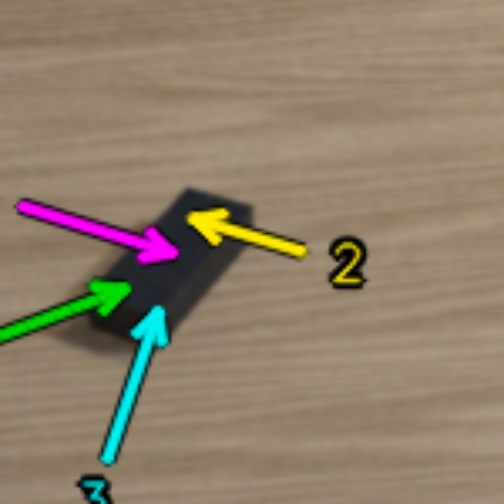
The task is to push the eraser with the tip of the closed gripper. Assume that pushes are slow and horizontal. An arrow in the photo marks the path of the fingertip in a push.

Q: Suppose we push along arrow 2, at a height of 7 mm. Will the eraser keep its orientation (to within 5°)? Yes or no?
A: No
